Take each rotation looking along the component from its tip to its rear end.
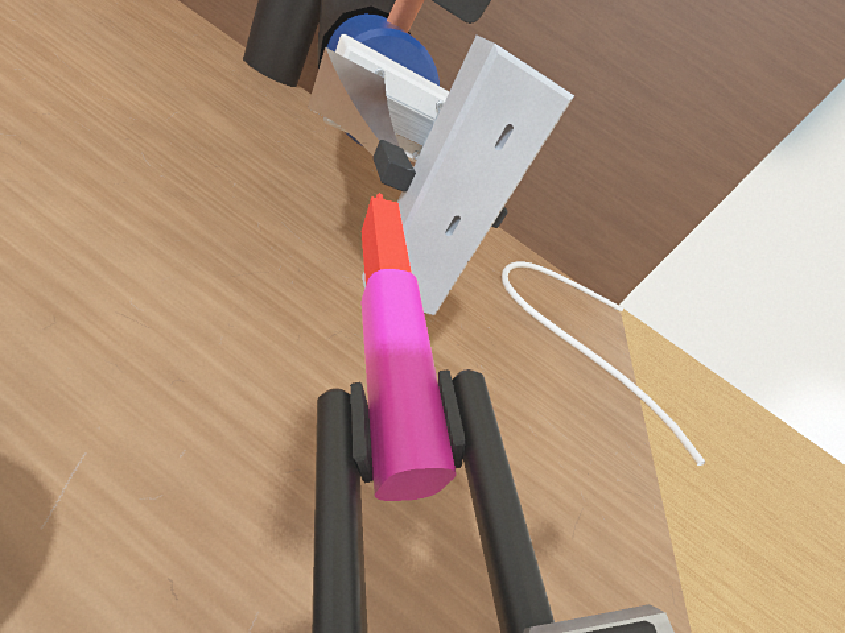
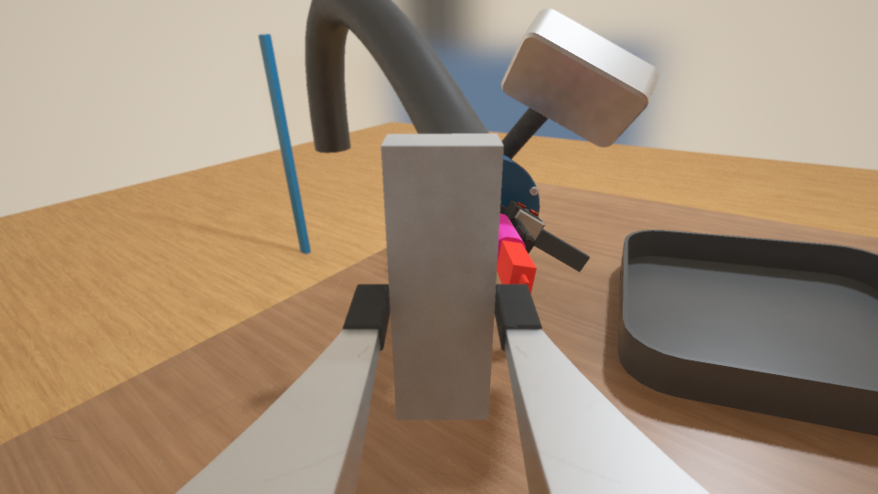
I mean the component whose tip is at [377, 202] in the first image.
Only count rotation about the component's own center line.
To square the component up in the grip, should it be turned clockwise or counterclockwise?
Clockwise

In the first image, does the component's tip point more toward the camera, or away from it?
Away

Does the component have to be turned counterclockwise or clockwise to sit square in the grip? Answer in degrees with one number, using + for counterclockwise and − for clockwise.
-21.5

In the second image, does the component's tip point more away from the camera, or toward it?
Toward
